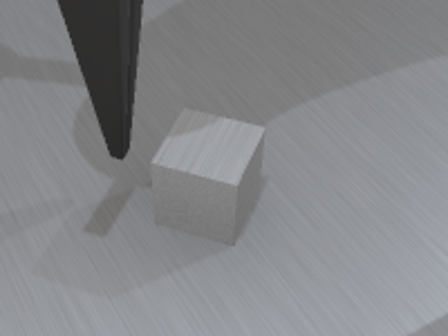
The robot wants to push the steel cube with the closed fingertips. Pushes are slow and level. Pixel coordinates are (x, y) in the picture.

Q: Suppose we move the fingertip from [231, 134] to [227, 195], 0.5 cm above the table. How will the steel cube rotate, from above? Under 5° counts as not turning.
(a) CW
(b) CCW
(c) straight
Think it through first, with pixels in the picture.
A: In the picture, it goes mostly down.
The center of mass is at [208, 177]. Projected to the push's height, it's at [208, 198].
The push's line passes right of the center of mass.
Pushing down, right of the center of mass, turns it clockwise.
Answer: a
